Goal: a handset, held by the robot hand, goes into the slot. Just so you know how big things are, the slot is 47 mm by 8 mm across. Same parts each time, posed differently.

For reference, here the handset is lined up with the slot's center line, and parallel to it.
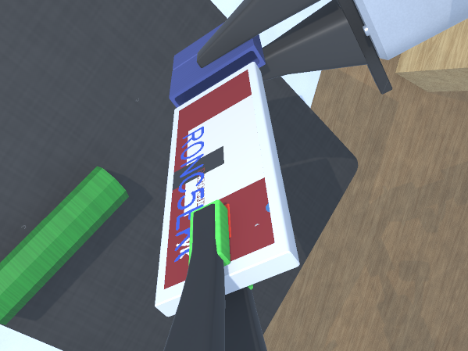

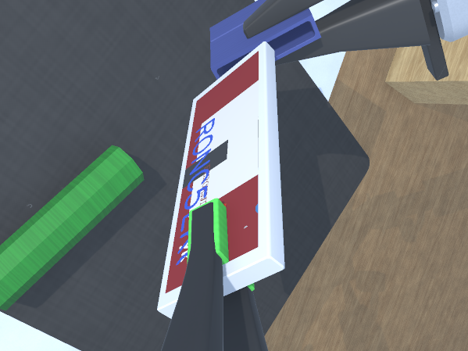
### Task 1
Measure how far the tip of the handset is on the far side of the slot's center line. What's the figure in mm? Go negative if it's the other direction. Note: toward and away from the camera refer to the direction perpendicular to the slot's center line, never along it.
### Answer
7
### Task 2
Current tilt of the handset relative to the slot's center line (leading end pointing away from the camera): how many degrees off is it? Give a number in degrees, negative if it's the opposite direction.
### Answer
-3.8
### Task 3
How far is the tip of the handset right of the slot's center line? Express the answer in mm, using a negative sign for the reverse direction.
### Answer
-17
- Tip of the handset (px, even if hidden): (231, 76)
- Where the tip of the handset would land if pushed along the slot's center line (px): (231, 74)

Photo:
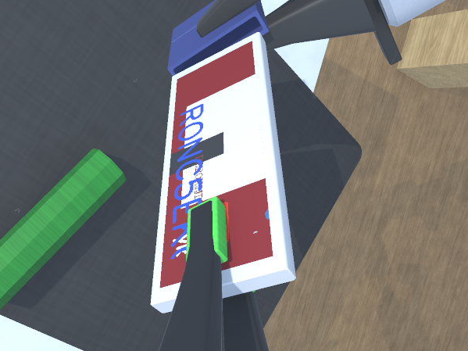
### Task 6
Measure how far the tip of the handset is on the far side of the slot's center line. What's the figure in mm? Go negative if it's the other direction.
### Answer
0
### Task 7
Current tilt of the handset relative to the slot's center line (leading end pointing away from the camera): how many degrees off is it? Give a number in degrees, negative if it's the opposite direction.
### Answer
-9.3
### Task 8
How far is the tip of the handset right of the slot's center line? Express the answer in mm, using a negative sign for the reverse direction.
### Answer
0
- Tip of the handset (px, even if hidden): (217, 60)
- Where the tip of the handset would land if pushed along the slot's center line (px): (216, 50)

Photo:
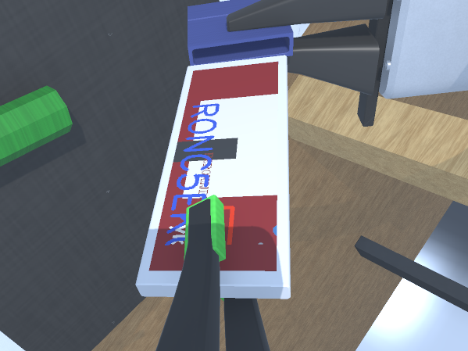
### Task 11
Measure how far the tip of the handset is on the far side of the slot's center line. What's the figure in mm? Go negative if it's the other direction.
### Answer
1
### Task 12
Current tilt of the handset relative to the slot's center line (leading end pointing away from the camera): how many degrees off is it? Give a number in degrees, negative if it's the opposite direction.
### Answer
-3.8
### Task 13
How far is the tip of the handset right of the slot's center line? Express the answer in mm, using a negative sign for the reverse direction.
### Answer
-3
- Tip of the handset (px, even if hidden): (236, 67)
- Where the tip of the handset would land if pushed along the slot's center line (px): (234, 54)

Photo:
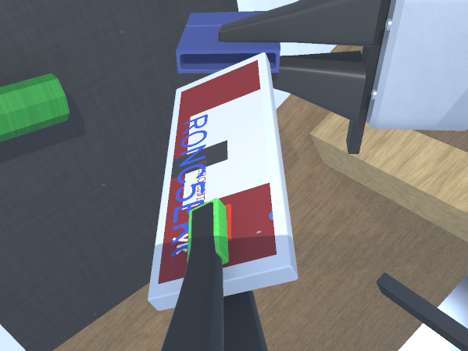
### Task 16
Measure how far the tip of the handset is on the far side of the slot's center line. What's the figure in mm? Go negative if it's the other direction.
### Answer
3
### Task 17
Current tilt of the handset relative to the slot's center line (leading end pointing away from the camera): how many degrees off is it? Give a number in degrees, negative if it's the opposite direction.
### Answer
-3.4
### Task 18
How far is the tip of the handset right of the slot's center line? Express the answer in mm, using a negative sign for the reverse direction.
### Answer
-1
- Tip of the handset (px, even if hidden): (221, 77)
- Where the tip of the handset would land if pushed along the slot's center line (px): (223, 66)

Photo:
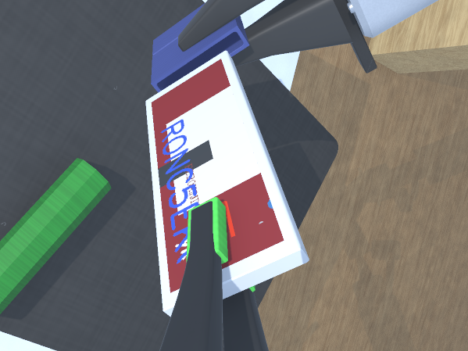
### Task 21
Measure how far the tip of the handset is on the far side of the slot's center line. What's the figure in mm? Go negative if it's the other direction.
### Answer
3
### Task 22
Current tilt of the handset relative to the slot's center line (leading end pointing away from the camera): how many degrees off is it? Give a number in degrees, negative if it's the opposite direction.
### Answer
-1.9
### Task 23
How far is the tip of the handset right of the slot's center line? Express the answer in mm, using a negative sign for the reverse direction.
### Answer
-6
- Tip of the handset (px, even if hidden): (188, 81)
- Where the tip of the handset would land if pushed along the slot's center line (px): (187, 72)

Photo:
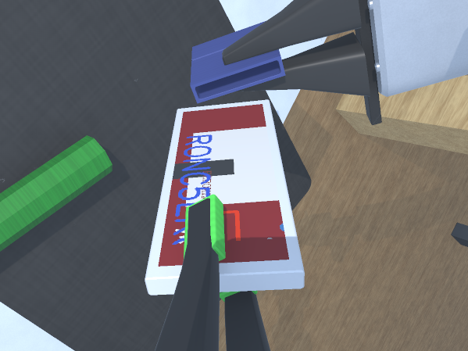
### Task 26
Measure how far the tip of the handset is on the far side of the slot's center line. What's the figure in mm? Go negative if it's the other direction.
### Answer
1
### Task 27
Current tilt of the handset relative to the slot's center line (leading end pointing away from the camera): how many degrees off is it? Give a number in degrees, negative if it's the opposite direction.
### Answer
5.7
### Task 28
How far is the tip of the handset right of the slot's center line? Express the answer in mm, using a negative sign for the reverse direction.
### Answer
-9
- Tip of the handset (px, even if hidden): (223, 110)
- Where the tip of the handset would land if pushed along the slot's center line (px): (221, 84)

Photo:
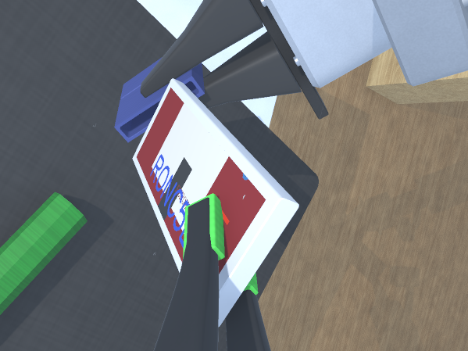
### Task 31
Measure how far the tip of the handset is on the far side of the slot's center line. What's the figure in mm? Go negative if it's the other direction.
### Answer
0
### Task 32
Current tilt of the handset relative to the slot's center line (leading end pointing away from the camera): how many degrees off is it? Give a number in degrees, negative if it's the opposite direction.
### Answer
10.2
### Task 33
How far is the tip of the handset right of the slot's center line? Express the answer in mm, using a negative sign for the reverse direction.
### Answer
0
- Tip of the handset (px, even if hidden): (157, 122)
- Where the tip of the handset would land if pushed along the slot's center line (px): (158, 111)
